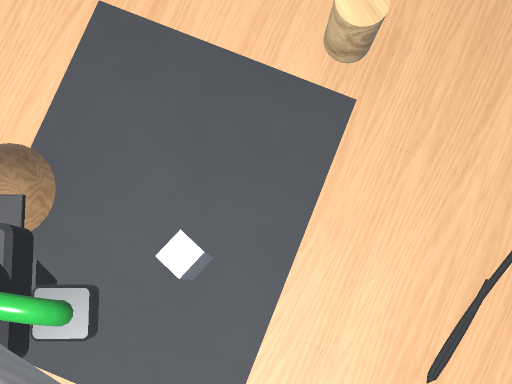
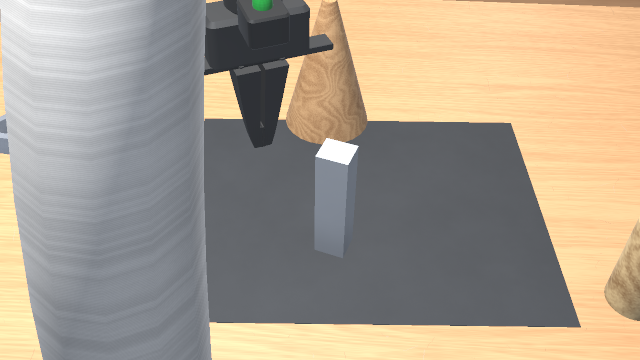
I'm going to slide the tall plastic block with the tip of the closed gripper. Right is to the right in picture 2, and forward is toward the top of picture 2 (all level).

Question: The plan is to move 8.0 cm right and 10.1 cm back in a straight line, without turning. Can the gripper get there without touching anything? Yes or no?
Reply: No
